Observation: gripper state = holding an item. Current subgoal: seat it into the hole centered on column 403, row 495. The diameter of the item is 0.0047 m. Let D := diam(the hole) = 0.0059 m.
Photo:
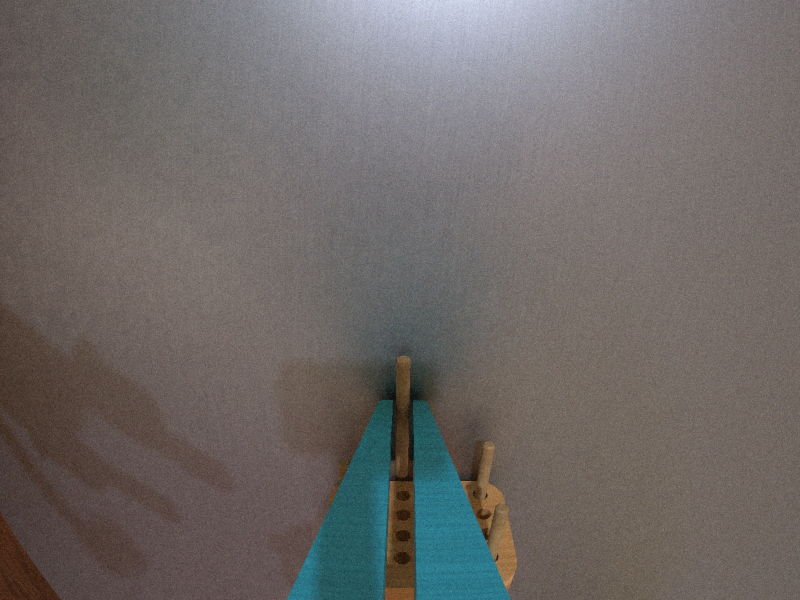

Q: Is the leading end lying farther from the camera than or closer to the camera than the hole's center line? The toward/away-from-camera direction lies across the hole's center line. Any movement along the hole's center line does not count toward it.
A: farther
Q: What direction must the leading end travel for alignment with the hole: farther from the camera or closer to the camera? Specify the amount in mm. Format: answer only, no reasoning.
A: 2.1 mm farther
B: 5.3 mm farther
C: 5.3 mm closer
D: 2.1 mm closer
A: C
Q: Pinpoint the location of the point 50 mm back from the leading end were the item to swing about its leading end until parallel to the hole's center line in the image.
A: (403, 373)
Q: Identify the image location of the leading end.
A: (401, 474)
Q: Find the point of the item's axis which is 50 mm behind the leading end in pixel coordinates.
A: (403, 373)
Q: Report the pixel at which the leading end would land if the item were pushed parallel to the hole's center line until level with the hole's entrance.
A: (401, 486)
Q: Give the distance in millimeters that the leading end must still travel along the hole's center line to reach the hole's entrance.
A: 6.8 mm
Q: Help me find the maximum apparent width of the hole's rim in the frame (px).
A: 14 px
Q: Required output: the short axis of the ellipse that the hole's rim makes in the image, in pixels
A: 10 px
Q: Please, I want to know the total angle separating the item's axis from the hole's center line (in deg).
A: 0.0°
